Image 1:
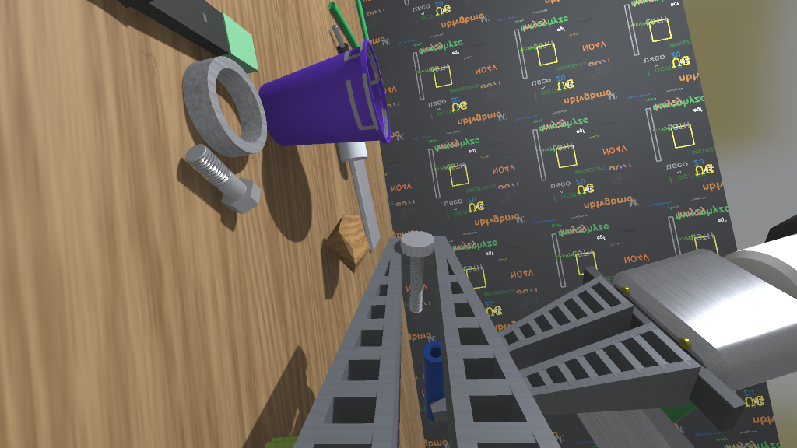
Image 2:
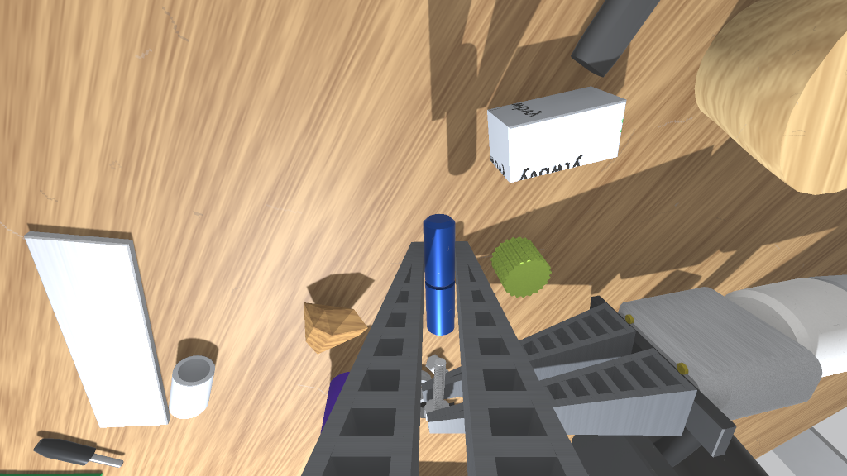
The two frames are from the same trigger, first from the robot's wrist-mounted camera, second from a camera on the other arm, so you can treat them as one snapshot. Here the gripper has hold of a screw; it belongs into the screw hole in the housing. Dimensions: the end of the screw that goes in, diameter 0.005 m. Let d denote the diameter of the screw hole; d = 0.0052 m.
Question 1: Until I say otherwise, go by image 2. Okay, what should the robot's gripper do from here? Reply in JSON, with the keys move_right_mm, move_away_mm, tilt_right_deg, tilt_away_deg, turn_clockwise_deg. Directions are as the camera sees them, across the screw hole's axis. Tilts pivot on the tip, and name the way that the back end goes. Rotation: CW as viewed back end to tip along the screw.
{"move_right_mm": 0.3, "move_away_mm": -7.6, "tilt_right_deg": 4, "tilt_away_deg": 4, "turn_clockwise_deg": 0}
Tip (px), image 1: (416, 309)
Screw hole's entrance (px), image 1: (435, 351)
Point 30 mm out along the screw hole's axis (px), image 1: (435, 298)
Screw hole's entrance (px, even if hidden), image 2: (440, 325)
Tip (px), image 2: (440, 361)
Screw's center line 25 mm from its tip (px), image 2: (437, 404)
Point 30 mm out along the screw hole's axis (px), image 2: (441, 382)
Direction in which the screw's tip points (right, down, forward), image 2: [0.04, -0.93, -0.37]
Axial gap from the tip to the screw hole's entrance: 26 mm
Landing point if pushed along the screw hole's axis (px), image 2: (439, 313)
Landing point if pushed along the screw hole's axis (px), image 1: (417, 354)

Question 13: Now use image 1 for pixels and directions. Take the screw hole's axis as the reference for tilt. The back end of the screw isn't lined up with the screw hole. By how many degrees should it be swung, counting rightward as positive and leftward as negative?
-3°

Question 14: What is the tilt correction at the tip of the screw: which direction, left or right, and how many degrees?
Right, 3°
